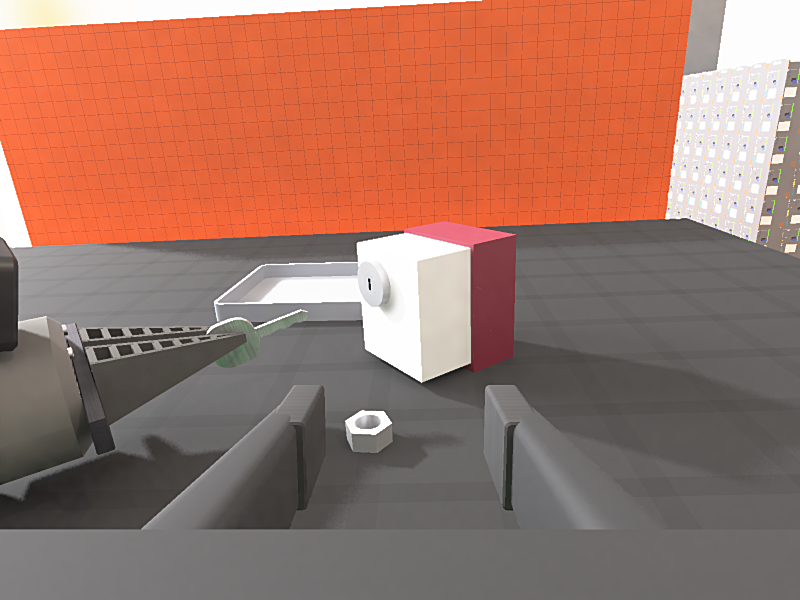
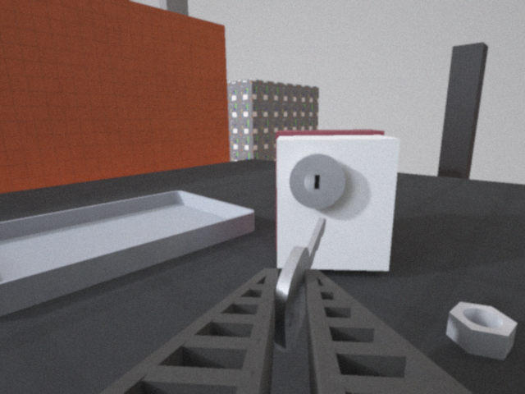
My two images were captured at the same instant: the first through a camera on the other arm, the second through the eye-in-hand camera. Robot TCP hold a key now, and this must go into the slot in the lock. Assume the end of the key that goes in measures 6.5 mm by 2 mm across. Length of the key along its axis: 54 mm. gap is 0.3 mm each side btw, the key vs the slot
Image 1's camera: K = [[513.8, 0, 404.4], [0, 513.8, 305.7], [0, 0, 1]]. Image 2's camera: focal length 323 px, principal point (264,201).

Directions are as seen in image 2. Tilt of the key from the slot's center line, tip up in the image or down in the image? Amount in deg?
14 degrees up
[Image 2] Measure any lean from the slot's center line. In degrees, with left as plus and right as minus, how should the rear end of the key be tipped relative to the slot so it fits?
-16°
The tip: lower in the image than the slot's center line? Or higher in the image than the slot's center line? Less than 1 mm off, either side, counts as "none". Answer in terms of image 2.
lower
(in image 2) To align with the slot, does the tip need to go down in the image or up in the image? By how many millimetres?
8 mm up
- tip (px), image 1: (308,313)
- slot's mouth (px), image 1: (369,284)
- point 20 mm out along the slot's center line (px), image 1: (338,292)
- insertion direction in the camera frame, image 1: [0.81, -0.23, 0.54]
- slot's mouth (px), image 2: (317,182)
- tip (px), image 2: (323,221)
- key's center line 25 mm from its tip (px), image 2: (307,261)
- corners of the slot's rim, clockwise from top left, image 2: (314,174), (319,174), (319,189), (314,189)
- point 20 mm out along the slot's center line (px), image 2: (320,190)
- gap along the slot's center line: 39 mm
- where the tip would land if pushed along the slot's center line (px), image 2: (315,197)
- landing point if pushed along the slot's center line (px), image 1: (370,296)
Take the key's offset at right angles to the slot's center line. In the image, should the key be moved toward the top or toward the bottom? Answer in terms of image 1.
Top
